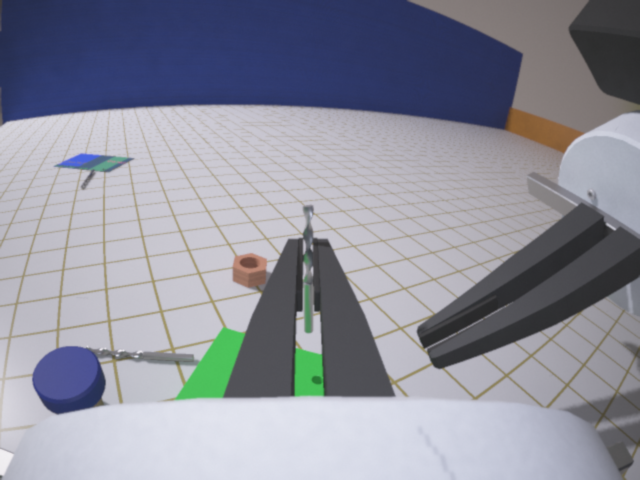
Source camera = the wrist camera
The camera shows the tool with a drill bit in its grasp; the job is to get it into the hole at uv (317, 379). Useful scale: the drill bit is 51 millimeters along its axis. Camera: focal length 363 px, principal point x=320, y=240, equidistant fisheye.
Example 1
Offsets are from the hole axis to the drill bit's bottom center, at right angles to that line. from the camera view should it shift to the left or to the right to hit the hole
to the right
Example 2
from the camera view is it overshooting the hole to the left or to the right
to the left
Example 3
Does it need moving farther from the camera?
No.
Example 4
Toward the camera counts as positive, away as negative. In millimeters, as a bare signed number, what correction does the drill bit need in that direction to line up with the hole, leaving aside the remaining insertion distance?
18
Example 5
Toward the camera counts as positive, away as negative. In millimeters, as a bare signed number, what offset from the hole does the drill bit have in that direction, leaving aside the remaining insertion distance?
-18
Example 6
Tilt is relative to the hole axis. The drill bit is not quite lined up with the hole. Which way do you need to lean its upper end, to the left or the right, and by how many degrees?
To the right, 7°
